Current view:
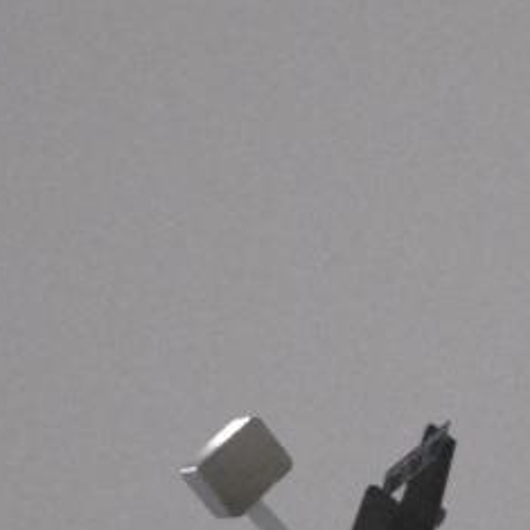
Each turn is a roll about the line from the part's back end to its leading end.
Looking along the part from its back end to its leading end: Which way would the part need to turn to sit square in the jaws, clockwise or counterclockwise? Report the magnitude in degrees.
Clockwise, 7°
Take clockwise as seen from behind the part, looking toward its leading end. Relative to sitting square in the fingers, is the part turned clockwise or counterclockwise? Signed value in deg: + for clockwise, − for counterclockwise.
-7
